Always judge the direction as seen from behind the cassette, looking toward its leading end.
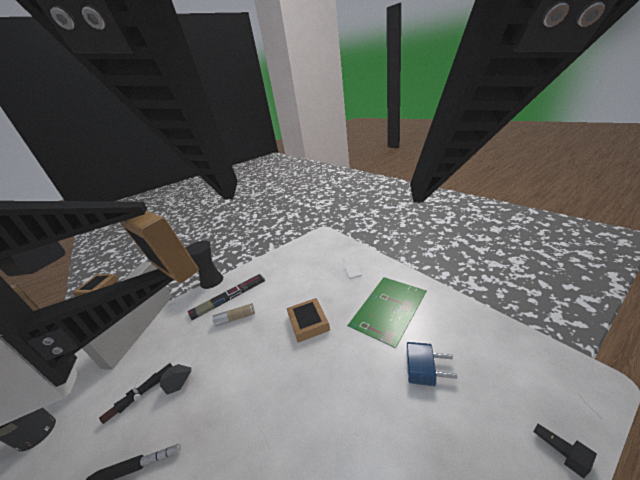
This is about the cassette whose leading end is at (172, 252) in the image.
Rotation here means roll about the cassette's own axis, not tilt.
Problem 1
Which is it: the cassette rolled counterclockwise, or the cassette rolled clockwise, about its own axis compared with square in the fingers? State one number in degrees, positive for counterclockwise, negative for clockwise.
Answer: -6

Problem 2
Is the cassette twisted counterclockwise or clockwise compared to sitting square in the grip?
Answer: Clockwise
